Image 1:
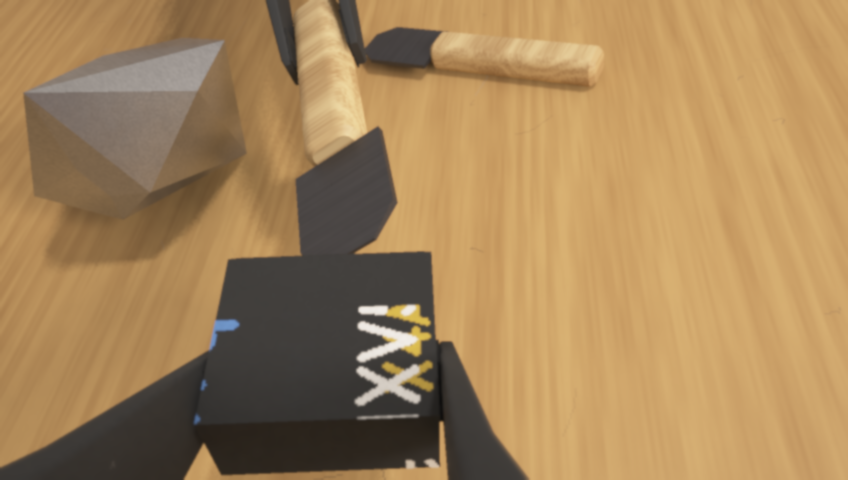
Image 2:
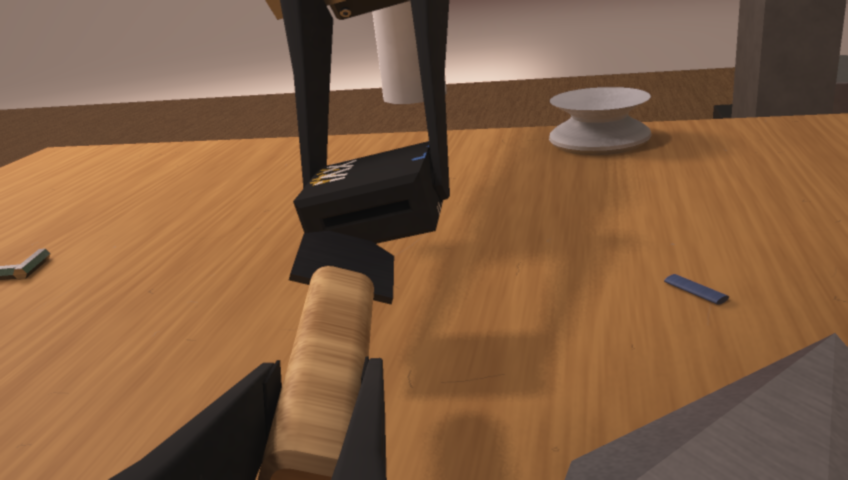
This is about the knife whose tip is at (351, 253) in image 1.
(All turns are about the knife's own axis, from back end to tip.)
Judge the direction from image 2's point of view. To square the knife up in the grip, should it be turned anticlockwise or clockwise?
Anticlockwise
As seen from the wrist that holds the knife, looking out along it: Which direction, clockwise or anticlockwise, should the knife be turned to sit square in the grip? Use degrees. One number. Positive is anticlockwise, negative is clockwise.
18
